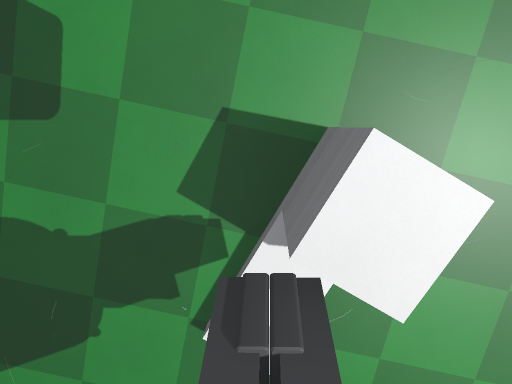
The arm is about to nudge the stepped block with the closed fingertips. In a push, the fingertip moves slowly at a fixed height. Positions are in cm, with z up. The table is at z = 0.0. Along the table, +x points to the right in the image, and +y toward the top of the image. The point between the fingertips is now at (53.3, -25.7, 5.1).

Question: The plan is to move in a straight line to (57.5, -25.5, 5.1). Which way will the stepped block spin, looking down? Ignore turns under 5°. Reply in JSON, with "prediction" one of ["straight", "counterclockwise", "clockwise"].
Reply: {"prediction": "counterclockwise"}
